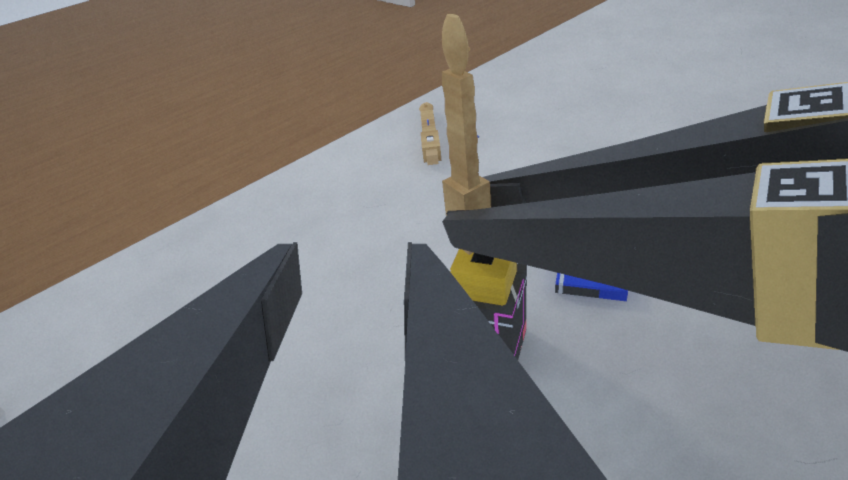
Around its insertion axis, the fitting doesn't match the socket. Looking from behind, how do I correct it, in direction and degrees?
Counter-clockwise by 35°
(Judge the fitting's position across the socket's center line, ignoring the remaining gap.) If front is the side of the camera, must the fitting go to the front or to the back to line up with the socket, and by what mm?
To the front, 2 mm.
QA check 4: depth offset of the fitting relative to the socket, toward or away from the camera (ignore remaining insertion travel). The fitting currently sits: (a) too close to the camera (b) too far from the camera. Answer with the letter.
b
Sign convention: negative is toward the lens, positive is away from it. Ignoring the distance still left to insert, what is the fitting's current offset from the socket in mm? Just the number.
2
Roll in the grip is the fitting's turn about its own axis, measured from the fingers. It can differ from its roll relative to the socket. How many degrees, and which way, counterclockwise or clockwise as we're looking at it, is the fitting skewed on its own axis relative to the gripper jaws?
26 degrees clockwise
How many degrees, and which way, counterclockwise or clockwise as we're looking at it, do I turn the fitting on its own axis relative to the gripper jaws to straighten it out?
26 degrees counterclockwise
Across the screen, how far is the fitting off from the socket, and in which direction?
4 mm to the left
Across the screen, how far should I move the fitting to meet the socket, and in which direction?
4 mm to the right
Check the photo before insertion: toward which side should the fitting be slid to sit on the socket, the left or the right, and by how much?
The right, 4 mm
